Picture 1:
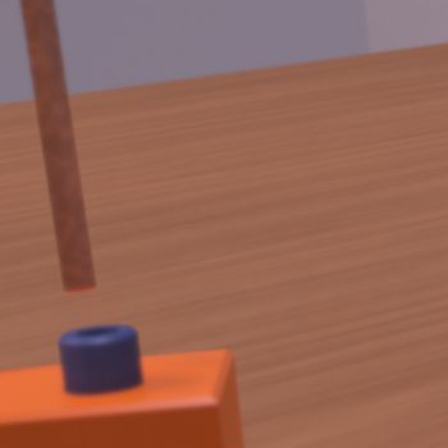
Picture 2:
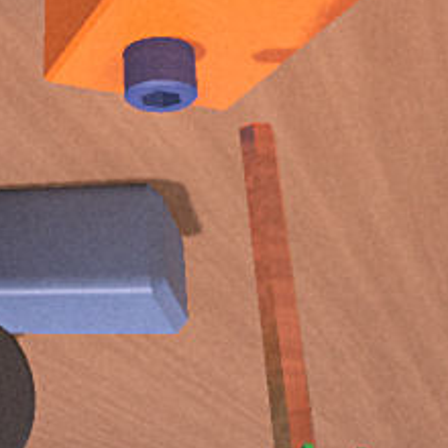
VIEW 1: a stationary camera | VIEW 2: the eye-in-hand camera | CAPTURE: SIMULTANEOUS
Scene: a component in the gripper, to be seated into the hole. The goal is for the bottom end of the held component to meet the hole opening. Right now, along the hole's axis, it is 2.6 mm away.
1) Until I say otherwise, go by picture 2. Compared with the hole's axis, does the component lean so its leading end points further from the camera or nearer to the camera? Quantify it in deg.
Further, 1 degree

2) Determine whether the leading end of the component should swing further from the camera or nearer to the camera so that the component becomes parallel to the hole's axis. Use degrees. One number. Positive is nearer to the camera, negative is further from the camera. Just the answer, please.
+1

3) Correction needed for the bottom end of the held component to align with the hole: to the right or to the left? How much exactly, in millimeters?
Left, 8.8 mm

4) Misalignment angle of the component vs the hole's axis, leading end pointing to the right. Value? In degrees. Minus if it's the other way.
0

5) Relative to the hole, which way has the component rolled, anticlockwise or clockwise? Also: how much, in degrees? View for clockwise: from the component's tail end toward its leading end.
Anticlockwise, 9 degrees

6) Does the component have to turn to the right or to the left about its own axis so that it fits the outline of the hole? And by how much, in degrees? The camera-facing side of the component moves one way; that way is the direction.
Right, 9 degrees
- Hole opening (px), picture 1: (97, 331)
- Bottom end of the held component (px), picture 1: (80, 289)
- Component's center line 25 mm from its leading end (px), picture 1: (40, 24)
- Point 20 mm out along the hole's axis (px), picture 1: (69, 113)
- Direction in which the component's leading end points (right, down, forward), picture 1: [0.09, 0.97, 0.23]
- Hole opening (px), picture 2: (161, 99)
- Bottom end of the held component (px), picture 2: (256, 128)
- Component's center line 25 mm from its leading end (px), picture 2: (290, 406)
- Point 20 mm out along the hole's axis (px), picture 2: (173, 306)
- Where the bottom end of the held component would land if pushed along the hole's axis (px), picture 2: (253, 103)
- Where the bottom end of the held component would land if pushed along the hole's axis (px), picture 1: (83, 316)
